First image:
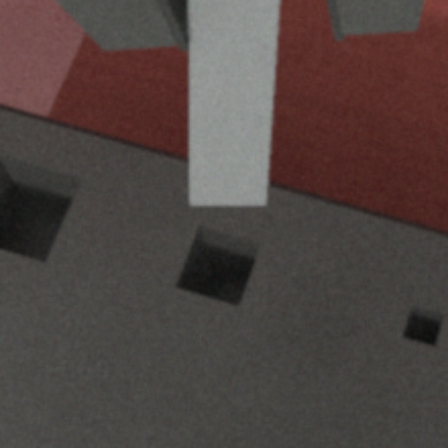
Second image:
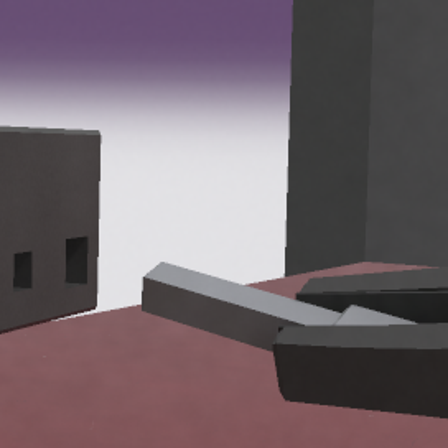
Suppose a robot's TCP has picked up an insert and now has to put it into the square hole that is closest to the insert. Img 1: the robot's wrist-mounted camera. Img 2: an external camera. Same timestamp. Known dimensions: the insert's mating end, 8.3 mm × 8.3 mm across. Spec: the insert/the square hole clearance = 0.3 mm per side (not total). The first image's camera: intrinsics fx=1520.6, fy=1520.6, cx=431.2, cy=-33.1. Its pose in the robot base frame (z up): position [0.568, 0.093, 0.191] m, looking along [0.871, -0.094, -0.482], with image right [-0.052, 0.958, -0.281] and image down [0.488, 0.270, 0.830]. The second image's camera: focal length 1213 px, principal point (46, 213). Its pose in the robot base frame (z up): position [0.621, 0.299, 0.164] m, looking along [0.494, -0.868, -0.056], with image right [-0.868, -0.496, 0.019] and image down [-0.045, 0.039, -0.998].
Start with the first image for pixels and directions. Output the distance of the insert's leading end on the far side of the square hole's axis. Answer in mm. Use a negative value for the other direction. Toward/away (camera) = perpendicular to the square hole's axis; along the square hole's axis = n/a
-2
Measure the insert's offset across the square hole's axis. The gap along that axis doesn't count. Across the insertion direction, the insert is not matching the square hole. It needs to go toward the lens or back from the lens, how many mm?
Back from the lens, 2 mm.
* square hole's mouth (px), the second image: (23, 271)
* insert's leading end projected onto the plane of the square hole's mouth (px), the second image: (12, 275)
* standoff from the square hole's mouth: 34 mm
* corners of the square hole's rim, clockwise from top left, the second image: (14, 253), (32, 251), (31, 288), (13, 292)
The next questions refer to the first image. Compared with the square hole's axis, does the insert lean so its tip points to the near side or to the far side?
near side
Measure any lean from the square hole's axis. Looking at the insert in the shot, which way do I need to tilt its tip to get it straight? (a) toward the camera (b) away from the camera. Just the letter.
b
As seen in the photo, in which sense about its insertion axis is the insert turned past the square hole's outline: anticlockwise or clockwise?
anticlockwise
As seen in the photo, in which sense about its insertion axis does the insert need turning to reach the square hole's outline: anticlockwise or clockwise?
clockwise
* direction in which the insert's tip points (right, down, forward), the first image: [-0.12, 0.64, 0.76]
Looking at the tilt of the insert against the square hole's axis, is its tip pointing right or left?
left
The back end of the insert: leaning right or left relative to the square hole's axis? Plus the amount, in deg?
9° right
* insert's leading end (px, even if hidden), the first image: (228, 175)
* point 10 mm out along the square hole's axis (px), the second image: (61, 274)
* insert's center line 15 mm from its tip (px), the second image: (213, 304)
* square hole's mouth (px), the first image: (218, 265)
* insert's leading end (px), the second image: (150, 285)
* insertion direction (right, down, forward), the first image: [-0.02, 0.50, 0.87]
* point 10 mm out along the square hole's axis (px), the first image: (210, 239)
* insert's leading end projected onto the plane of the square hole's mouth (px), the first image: (254, 272)
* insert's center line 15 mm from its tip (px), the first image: (230, 99)
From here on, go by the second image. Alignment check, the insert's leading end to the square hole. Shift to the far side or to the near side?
far side
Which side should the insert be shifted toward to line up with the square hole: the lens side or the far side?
the far side
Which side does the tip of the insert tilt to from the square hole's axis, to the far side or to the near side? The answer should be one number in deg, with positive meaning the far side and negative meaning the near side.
2
